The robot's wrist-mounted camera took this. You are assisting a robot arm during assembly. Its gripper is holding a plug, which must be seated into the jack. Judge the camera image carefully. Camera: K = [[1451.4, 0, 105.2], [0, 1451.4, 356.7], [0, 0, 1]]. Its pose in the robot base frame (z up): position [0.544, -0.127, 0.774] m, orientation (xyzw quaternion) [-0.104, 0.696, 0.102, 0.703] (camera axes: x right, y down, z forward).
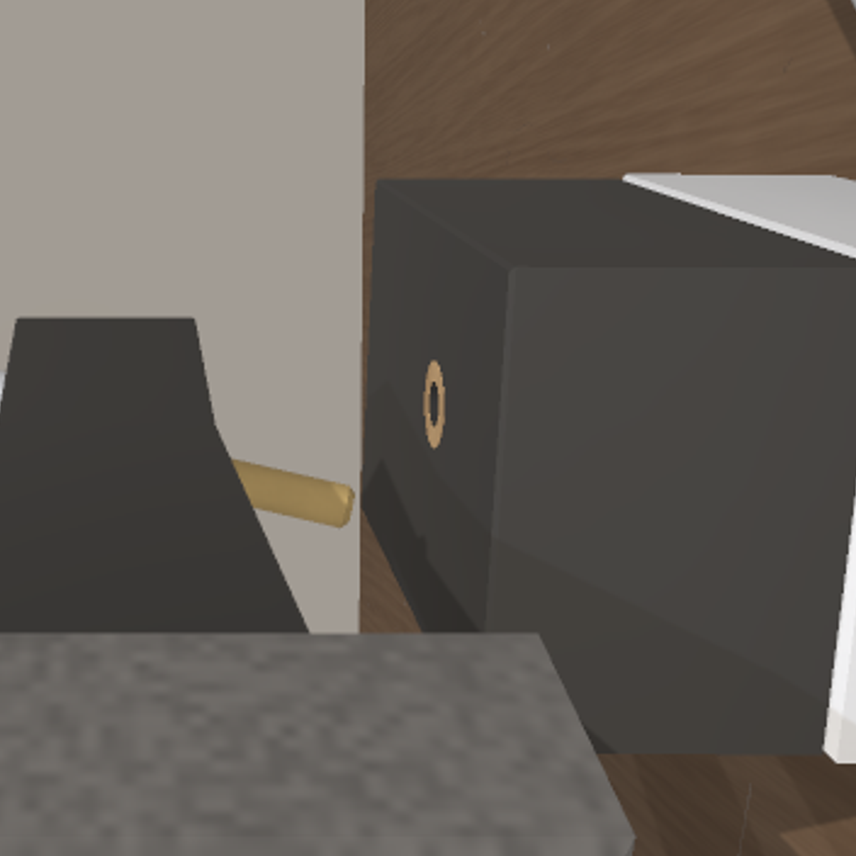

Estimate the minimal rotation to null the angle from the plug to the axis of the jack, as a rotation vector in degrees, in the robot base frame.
[-10, -10, 0]
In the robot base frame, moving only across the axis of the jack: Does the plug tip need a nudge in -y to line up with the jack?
Yes
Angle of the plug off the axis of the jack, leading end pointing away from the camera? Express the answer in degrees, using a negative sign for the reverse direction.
-6
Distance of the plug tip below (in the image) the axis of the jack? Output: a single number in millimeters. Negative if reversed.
9.9
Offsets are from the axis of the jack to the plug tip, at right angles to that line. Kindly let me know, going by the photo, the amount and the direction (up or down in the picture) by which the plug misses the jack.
Down, 9.9 mm
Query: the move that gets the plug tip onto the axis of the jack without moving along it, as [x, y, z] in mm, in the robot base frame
[12.9, -5.7, 0.0]
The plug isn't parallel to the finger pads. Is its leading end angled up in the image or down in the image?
Down
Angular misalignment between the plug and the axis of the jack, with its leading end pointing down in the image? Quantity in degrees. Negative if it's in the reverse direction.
13
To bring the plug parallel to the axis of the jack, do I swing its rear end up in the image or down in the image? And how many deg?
13° down
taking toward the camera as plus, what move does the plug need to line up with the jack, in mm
-10.1 mm
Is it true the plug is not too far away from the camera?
Yes
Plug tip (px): (351, 508)
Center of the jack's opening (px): (434, 404)
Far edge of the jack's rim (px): (429, 405)
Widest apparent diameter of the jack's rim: 46 px
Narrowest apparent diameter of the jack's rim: 10 px
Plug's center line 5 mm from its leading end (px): (297, 495)
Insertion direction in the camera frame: [1.00, 0.00, -0.01]
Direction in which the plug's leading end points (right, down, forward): [0.97, 0.22, -0.12]
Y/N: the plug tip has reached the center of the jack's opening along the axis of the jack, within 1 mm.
No
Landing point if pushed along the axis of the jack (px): (459, 508)
